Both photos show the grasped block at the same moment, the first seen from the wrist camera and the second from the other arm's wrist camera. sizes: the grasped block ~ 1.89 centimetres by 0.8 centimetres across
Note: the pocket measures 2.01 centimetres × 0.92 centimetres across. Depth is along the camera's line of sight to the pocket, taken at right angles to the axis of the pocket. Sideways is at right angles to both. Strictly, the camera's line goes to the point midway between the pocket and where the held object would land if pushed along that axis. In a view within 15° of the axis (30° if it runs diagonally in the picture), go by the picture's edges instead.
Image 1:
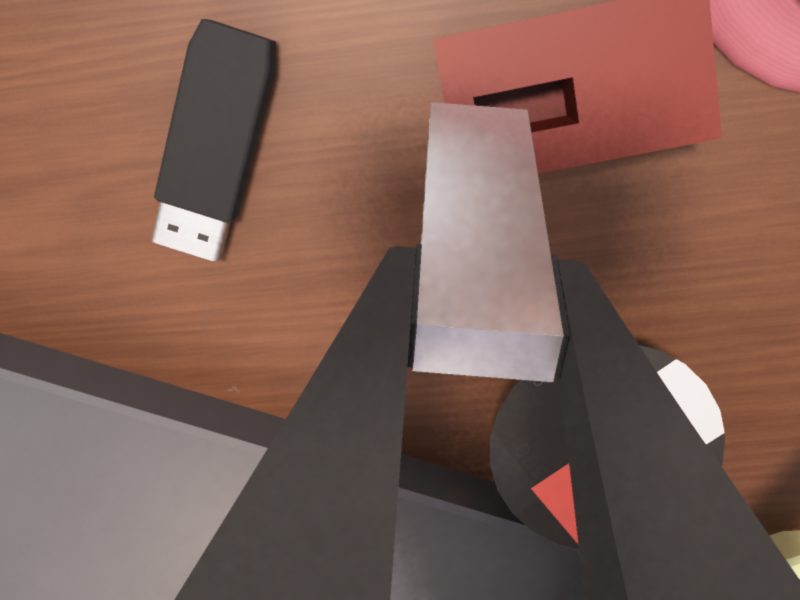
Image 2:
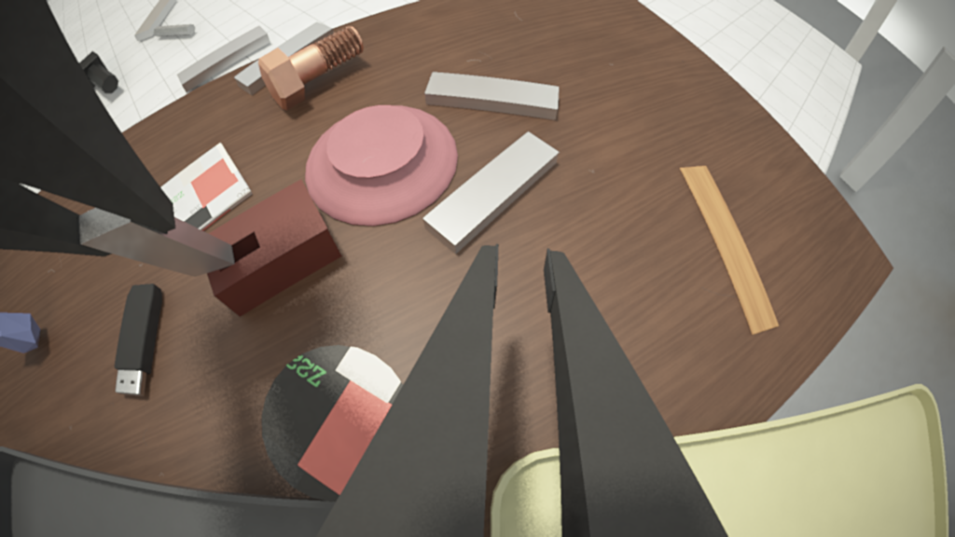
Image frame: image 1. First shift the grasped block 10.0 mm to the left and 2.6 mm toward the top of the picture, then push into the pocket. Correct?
Not yet. That move goes the wrong way. Tilt the grasped block's back end 19° toward the top of the picture, pivoting on its tip. Turn it 16° anticlockwise, as seen from its back end. Shift the grasped block 10.0 mm to the right and 2.6 mm toward the top of the picture. Then push it straight in.
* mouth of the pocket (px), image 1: (526, 110)
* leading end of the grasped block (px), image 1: (477, 124)
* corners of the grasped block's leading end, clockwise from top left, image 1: (431, 102), (527, 109), (521, 146), (428, 139)
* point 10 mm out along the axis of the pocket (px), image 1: (531, 114)
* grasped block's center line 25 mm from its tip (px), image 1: (479, 186)
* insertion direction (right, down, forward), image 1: [0.05, -0.30, 0.95]
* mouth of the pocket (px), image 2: (237, 251)
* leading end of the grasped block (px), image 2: (212, 261)
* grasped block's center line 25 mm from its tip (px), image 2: (182, 249)
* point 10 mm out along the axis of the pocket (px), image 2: (226, 239)
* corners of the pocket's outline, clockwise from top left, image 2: (214, 255), (254, 231), (260, 247), (220, 272)
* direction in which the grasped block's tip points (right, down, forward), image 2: [-0.13, 0.13, 0.98]
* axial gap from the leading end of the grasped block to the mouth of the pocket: 3.7 mm
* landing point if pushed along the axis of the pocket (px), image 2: (217, 265)
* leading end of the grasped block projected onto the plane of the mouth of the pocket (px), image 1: (476, 123)
